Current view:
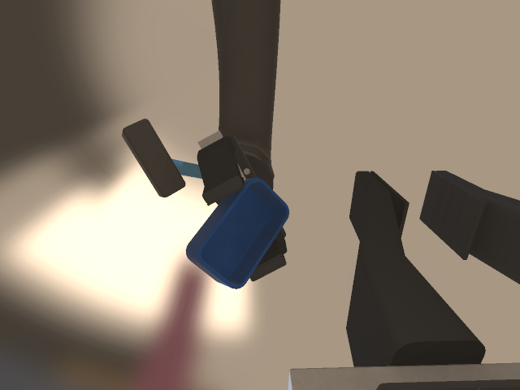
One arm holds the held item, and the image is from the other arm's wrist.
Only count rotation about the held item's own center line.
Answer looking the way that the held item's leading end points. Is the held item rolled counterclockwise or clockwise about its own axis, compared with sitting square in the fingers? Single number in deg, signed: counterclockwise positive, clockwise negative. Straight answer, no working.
-18
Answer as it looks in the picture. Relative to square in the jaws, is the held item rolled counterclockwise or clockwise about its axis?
Counterclockwise
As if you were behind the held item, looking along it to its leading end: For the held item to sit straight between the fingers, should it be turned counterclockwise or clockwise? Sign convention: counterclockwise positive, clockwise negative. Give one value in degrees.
18
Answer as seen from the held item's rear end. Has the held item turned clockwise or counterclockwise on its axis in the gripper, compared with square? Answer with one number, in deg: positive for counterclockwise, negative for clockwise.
-18
